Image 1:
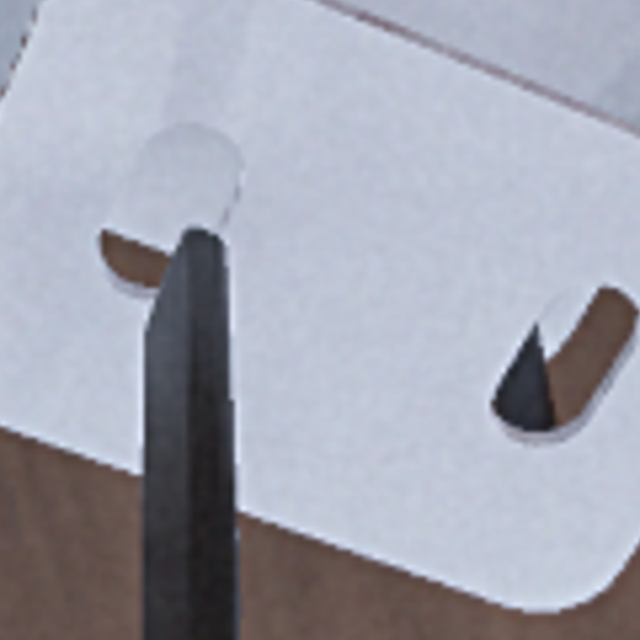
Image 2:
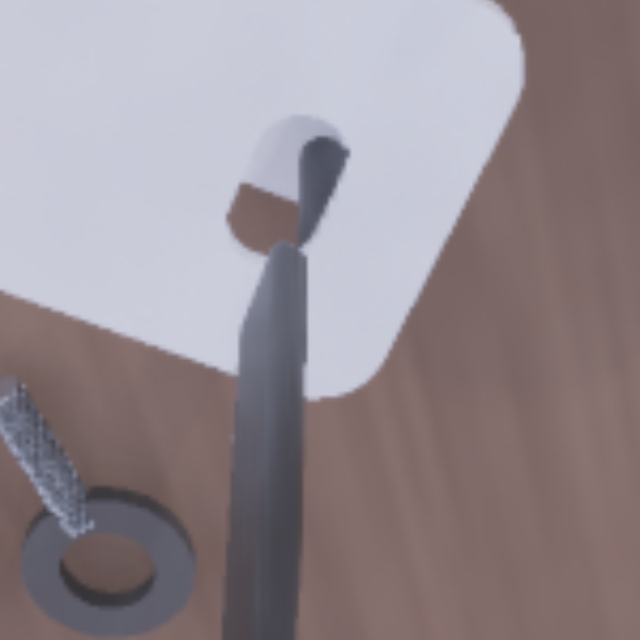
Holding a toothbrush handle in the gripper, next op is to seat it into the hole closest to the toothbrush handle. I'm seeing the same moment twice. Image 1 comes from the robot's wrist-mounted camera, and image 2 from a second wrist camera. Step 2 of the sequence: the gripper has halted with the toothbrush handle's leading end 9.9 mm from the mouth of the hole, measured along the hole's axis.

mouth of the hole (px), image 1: (170, 214)
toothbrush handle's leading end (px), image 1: (184, 264)
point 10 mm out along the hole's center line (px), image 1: (171, 287)
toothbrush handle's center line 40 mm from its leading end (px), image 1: (190, 626)
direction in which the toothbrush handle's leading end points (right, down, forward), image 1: [-0.01, -0.68, 0.73]
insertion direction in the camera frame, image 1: [-0.01, -0.68, 0.73]
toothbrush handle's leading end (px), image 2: (274, 272)
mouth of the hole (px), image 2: (287, 193)
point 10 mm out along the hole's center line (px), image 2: (284, 254)
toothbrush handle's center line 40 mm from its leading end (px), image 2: (262, 576)
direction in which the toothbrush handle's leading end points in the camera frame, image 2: [-0.01, -0.68, 0.73]
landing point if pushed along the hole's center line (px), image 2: (277, 212)
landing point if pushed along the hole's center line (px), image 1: (182, 191)
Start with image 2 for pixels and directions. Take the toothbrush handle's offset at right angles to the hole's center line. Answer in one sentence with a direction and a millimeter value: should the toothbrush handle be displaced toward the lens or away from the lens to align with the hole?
It should be displaced 2 mm toward the lens.
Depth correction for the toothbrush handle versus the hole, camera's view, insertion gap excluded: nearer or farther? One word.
nearer
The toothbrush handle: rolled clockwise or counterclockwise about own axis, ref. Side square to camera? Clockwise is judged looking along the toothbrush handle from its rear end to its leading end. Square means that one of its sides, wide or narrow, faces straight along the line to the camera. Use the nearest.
clockwise
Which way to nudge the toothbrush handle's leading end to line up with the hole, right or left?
right
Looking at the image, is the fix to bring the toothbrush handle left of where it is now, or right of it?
The fix is to bring it right.
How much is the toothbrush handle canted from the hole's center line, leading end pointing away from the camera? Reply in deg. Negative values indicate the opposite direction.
0
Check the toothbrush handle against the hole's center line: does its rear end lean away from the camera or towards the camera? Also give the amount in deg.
0°
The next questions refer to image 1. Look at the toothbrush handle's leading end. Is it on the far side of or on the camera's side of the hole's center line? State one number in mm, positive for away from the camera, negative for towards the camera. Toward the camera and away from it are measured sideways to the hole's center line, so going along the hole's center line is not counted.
-2
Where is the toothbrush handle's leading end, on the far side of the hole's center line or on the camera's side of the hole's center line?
camera's side
